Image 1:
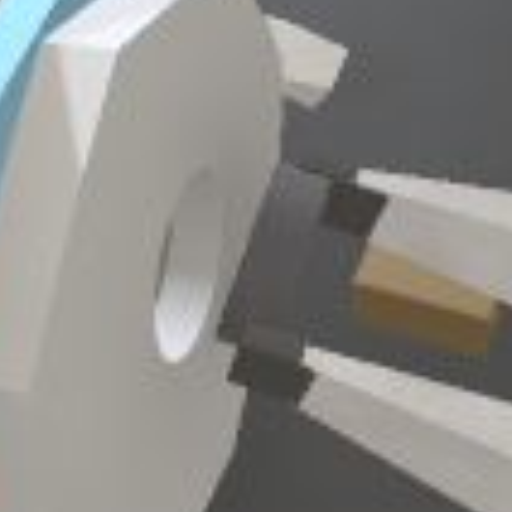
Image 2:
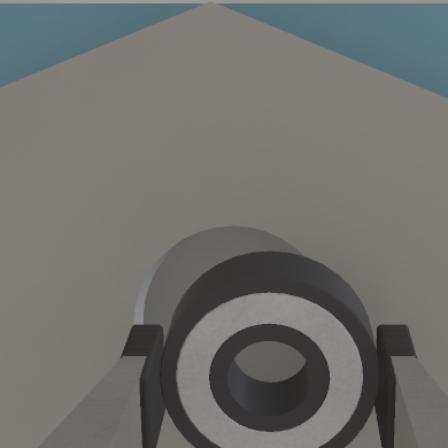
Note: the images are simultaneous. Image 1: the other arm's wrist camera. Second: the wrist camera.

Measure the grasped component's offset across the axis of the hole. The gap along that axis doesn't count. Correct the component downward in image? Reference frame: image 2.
No

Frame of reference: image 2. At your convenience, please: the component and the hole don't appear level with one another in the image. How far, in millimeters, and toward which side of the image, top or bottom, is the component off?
Toward the bottom, 3 mm

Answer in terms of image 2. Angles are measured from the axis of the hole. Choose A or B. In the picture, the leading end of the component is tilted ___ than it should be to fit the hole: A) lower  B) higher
B

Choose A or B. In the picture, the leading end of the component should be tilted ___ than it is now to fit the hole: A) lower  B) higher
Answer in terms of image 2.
A
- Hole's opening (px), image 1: (190, 265)
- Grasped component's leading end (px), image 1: (244, 250)
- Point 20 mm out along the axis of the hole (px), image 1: (273, 281)
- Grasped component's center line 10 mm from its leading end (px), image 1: (284, 264)
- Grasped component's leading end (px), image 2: (270, 347)
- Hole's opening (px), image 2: (232, 325)
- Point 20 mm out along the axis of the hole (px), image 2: (226, 340)
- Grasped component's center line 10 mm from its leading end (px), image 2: (269, 370)
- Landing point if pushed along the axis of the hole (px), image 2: (271, 339)
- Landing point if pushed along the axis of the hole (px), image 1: (204, 243)
